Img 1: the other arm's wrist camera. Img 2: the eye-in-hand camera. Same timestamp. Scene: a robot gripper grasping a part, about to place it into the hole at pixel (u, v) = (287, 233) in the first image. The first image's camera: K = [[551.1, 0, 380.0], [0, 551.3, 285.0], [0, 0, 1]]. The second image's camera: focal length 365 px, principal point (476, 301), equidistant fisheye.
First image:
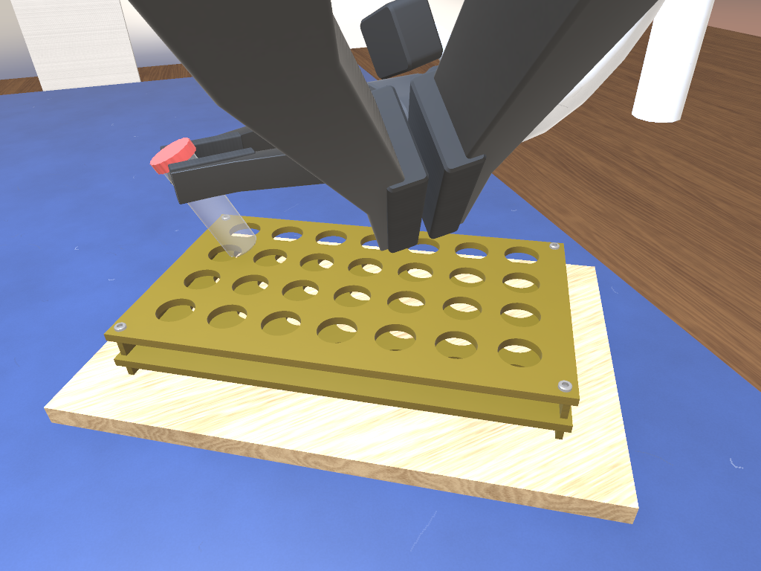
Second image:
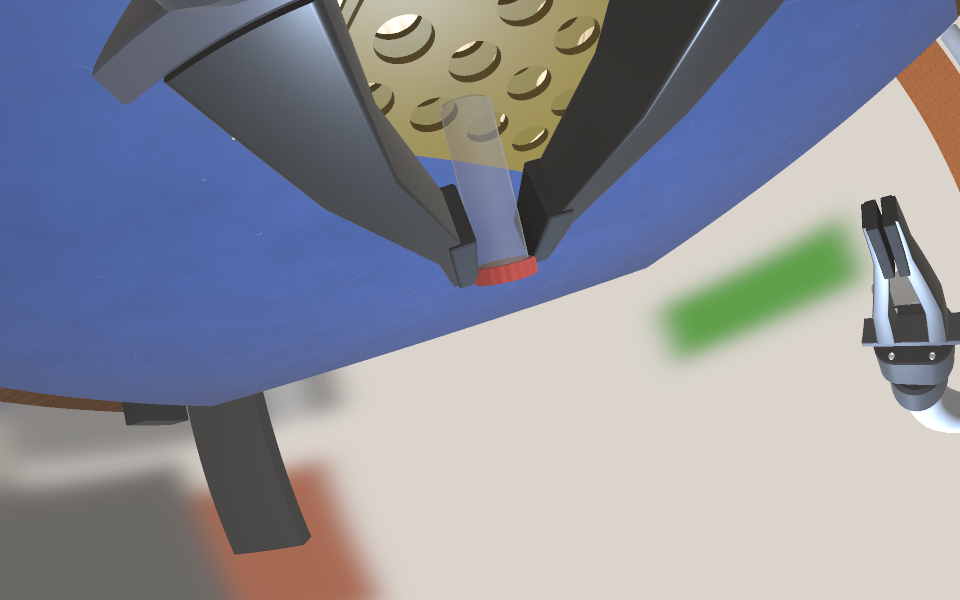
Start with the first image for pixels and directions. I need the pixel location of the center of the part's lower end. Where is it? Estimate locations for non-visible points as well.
(243, 246)
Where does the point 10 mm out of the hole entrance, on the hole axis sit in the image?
(285, 219)
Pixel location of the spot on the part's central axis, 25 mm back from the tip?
(217, 213)
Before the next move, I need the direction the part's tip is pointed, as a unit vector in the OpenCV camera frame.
[0.42, 0.69, 0.59]
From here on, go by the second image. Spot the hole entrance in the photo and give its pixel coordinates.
(404, 40)
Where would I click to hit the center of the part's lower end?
(464, 103)
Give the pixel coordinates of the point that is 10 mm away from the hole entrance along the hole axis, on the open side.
(411, 57)
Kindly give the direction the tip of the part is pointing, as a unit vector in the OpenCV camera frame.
[-0.23, -0.95, -0.19]
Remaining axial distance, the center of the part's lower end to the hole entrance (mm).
6.9 mm
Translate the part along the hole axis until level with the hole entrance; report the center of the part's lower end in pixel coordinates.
(458, 91)
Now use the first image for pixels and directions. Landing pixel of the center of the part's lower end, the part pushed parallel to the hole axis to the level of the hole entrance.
(245, 257)
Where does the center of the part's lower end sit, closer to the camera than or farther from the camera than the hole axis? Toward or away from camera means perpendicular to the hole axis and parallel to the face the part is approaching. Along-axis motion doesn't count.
closer
